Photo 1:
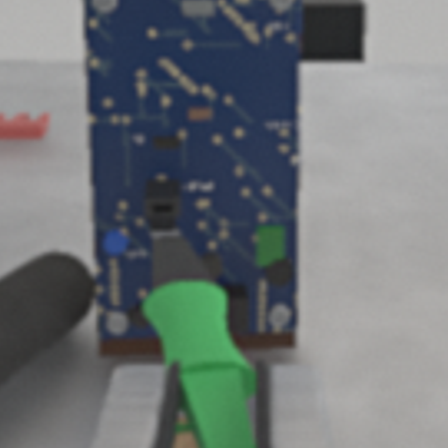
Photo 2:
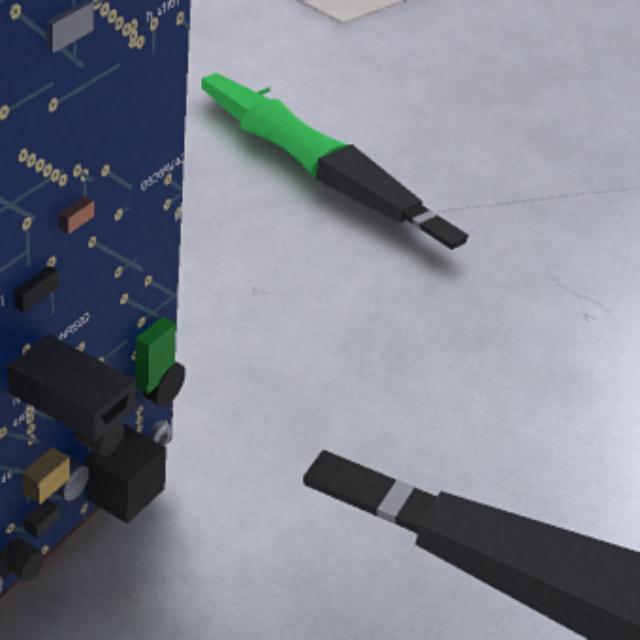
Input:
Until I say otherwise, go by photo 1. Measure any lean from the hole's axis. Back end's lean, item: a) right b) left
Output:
a
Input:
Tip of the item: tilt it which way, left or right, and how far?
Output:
6° to the right
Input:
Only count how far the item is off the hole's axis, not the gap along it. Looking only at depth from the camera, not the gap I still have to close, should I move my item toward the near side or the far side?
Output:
Toward the far side.
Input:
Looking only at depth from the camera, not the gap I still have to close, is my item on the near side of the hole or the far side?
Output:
It's on the near side.
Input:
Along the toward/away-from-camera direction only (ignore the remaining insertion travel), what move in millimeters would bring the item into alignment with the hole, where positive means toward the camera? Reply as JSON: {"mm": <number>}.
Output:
{"mm": -8.1}
